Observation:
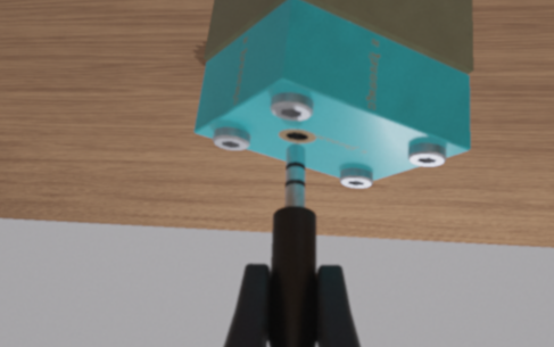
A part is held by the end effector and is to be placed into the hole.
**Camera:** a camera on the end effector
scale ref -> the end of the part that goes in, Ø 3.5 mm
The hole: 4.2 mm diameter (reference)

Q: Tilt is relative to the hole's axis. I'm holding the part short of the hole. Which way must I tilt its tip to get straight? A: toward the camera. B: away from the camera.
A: A

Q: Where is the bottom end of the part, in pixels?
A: [295, 147]

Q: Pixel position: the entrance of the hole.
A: [297, 136]

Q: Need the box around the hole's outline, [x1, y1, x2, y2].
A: [285, 131, 308, 140]

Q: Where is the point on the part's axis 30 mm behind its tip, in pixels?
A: [293, 310]

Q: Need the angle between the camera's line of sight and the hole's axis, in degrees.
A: 69 deg

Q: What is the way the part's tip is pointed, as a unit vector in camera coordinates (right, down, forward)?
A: [0.01, -0.77, 0.64]

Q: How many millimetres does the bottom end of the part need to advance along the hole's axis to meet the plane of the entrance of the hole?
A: 2.5 mm

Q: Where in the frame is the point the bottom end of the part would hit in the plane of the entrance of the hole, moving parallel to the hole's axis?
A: [297, 134]

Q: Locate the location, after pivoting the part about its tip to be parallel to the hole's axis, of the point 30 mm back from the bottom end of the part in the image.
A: [277, 321]

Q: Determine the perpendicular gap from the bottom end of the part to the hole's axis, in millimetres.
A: 0.7 mm
